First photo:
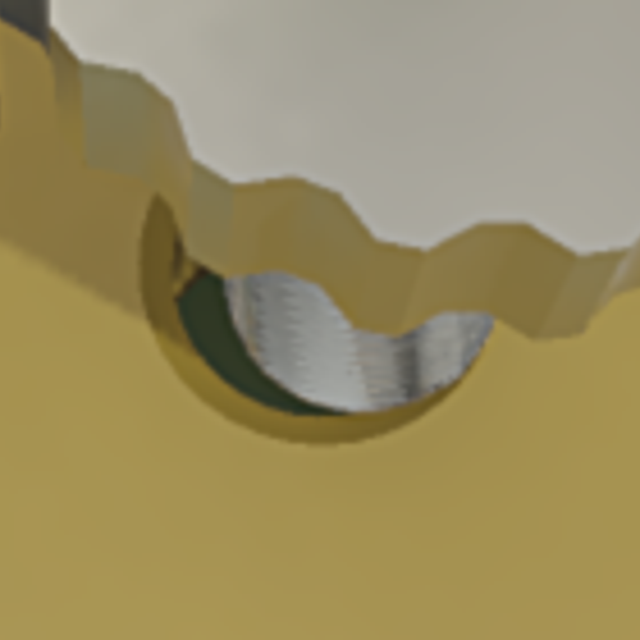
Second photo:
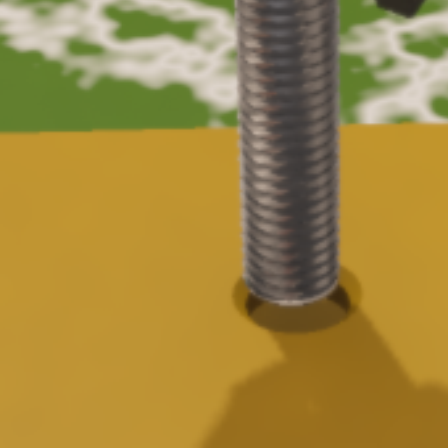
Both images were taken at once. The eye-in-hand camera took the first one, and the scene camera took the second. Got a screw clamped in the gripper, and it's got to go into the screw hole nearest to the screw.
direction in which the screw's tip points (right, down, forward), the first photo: [0.02, 0.17, 0.98]
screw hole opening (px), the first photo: (320, 265)
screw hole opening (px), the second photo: (297, 293)
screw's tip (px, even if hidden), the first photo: (359, 282)
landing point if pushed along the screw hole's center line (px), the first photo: (357, 286)
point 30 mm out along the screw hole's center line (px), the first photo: (366, 141)
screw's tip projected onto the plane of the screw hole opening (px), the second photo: (291, 285)
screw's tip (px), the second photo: (291, 279)
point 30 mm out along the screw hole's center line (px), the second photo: (291, 139)
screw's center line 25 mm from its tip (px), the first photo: (387, 177)
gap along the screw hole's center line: 1 mm
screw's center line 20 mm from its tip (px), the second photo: (289, 179)
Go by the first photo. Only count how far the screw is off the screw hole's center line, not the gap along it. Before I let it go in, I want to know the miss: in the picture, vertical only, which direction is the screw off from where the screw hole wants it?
Down
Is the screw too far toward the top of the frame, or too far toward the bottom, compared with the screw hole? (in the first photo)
Too far toward the bottom
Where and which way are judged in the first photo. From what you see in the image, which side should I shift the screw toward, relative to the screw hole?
The left
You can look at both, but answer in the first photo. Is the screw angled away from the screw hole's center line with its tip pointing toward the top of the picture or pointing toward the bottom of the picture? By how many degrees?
1° down
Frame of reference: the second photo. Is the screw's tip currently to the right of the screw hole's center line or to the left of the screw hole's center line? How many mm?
1 mm left
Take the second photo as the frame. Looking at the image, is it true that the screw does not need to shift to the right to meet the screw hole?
No
